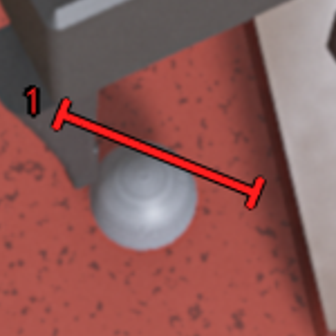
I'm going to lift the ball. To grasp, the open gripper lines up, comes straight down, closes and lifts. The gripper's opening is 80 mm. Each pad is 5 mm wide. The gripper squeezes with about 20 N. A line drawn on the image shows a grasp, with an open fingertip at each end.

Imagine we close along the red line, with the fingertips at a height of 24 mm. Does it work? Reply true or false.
false
